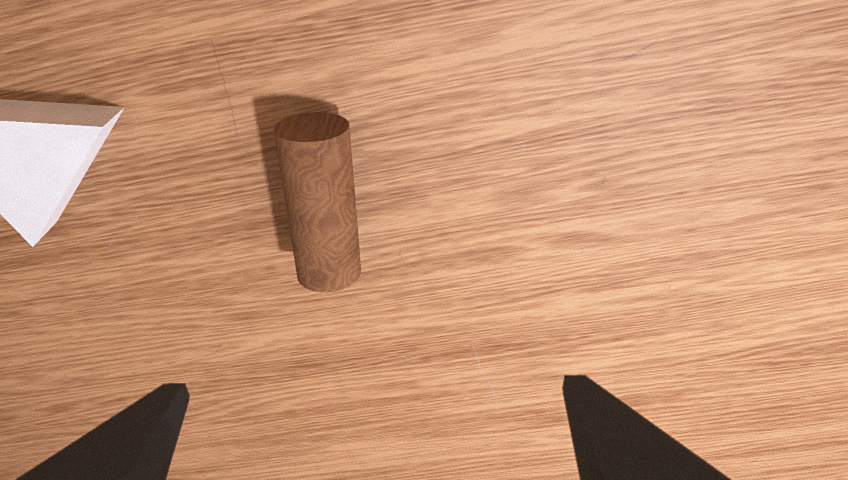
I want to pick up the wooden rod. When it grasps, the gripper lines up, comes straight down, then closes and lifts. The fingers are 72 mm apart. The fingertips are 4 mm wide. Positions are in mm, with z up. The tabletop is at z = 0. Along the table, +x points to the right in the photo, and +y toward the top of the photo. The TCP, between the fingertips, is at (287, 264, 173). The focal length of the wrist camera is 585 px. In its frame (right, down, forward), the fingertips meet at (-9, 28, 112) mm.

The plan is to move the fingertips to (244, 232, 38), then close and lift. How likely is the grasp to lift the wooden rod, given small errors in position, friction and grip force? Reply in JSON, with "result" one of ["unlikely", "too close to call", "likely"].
{"result": "unlikely"}

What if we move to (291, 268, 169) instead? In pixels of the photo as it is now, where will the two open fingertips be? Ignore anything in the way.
(211, 360) and (585, 352)

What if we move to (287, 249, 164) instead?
(216, 406) and (545, 399)
